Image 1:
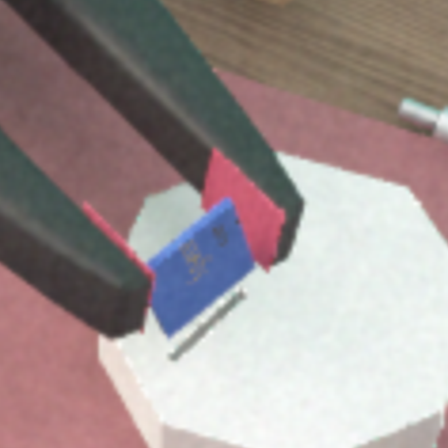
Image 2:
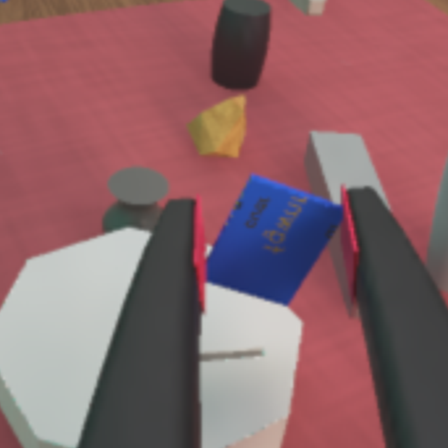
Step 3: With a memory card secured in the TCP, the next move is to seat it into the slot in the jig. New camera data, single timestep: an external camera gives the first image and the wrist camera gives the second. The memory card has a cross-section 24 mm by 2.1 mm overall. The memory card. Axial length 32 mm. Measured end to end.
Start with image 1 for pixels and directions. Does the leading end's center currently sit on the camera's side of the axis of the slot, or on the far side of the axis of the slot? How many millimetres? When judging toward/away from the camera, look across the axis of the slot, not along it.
6.6 mm to the camera's side
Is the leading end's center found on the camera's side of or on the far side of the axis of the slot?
Camera's side
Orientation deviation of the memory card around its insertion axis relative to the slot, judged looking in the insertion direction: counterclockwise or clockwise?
clockwise
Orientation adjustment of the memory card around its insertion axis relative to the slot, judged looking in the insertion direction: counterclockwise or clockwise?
counterclockwise
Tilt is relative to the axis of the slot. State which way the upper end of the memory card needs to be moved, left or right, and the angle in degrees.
Right, 11 degrees
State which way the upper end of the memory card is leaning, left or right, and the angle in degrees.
Left, 11 degrees
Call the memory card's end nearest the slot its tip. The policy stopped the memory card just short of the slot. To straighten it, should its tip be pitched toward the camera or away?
Its tip should be pitched toward the camera.
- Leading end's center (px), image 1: (210, 300)
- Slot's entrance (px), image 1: (207, 324)
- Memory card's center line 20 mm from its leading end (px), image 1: (193, 262)
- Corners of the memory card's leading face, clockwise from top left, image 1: (163, 333), (250, 261), (256, 268), (169, 340)
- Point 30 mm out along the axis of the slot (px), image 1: (212, 242)
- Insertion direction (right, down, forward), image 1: [-0.02, 0.57, 0.82]
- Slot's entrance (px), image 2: (218, 355)
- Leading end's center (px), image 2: (242, 291)
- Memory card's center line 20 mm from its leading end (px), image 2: (277, 232)
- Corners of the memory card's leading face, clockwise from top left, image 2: (197, 275), (286, 301), (287, 307), (197, 280)
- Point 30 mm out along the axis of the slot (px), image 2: (231, 270)
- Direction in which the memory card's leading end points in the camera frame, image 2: [-0.48, 0.76, 0.44]
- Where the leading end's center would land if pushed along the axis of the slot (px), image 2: (234, 341)
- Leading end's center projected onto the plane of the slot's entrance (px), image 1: (207, 349)
